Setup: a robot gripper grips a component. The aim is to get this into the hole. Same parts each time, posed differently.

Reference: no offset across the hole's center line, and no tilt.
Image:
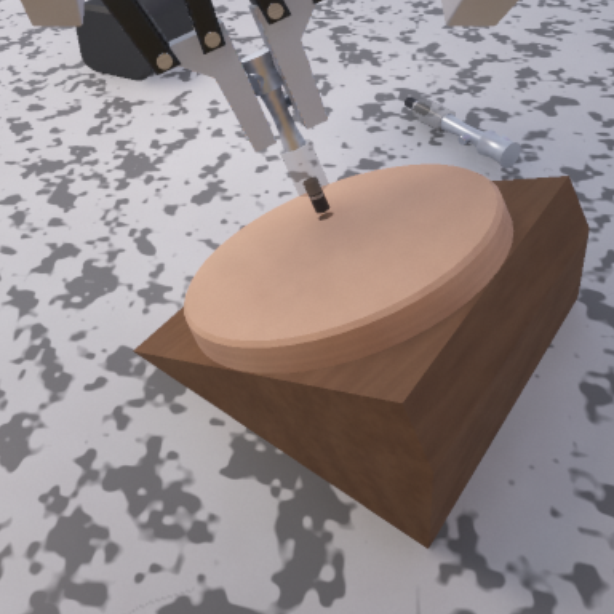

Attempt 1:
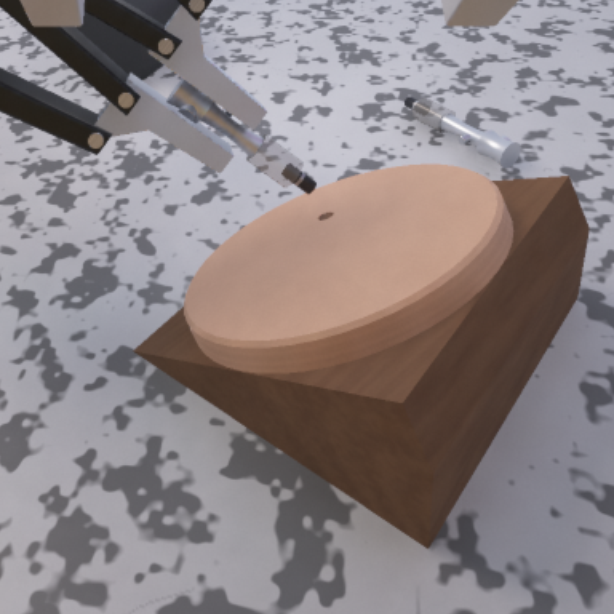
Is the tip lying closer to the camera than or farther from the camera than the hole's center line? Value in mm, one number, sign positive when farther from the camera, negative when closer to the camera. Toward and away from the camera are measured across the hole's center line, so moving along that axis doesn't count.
+3
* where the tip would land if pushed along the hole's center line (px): (323, 213)

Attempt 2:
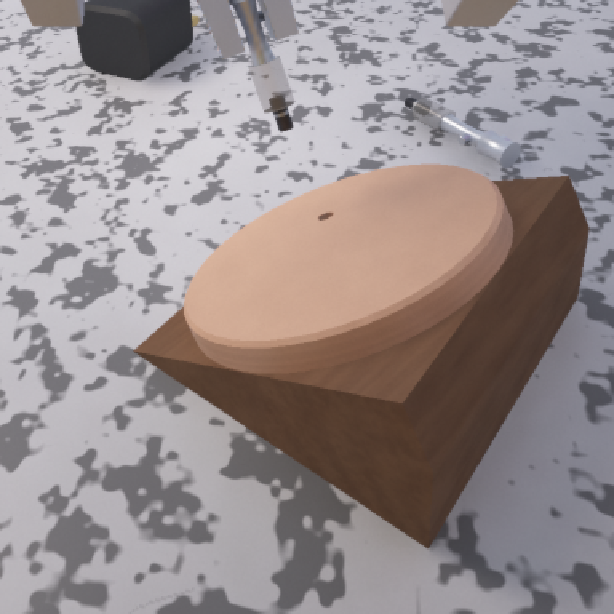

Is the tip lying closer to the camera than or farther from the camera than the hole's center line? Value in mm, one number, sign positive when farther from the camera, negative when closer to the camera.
+2
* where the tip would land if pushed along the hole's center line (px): (324, 213)

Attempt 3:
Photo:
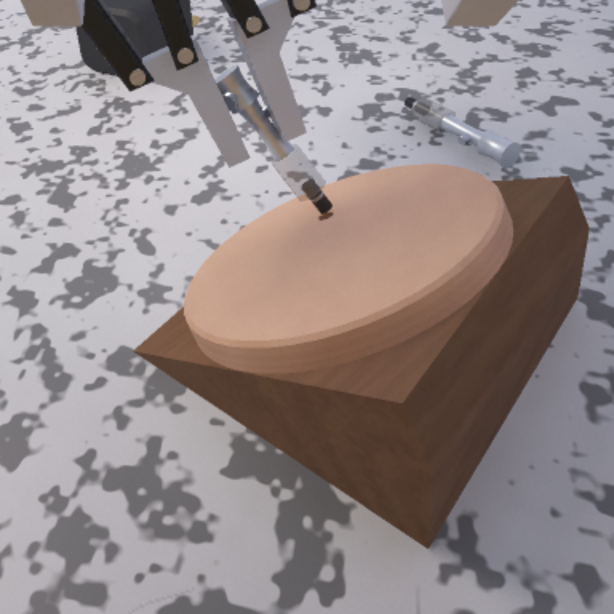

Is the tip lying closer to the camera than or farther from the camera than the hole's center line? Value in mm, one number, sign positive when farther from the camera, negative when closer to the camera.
0
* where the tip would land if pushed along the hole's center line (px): (328, 214)

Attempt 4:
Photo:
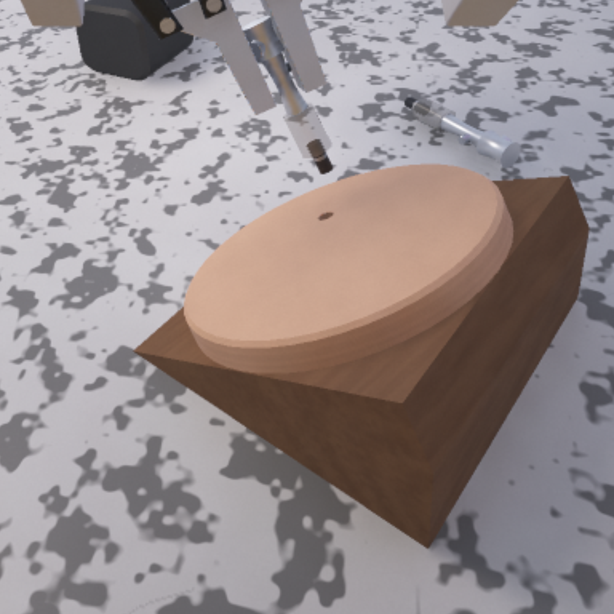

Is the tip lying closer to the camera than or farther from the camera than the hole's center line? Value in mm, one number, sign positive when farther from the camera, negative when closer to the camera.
+9
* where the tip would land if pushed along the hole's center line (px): (339, 198)

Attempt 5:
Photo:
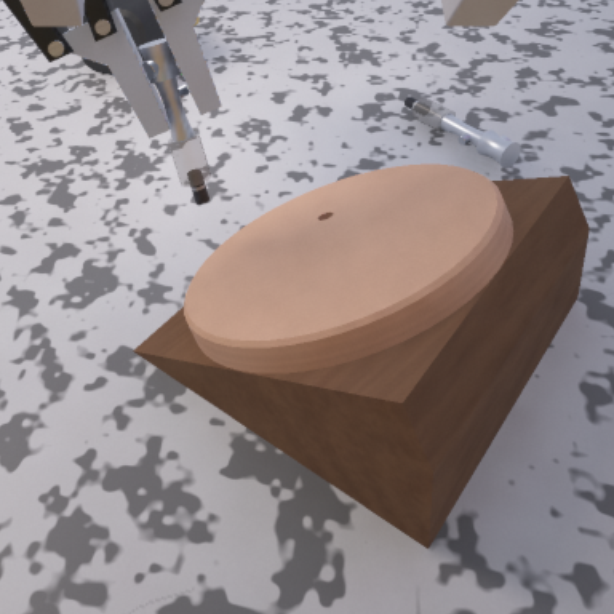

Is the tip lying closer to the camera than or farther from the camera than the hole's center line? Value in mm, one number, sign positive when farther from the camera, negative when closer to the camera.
+6
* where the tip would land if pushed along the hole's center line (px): (226, 252)

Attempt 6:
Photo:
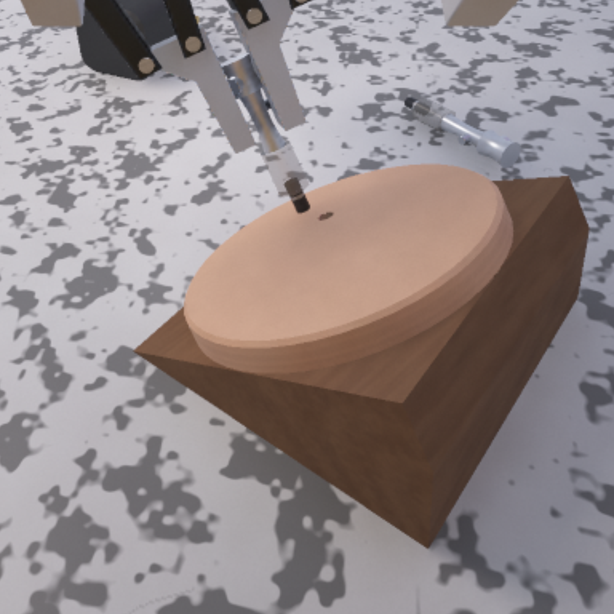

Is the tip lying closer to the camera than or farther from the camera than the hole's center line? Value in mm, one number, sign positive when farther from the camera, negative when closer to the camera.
+5
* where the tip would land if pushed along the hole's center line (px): (307, 217)
